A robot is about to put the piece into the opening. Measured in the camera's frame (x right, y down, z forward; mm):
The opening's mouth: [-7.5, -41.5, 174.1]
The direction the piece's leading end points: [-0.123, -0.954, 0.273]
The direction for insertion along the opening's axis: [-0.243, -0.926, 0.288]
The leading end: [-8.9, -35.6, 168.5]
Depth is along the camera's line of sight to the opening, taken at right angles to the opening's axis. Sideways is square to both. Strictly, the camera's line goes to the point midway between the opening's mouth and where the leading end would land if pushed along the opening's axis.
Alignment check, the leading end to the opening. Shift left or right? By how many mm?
right, 2.8 mm
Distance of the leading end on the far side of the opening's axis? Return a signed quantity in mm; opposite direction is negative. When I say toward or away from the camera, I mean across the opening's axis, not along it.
-3.8
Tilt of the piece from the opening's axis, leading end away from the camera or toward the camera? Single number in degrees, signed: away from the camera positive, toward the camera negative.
-1
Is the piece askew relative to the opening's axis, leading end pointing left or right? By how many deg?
right, 7°
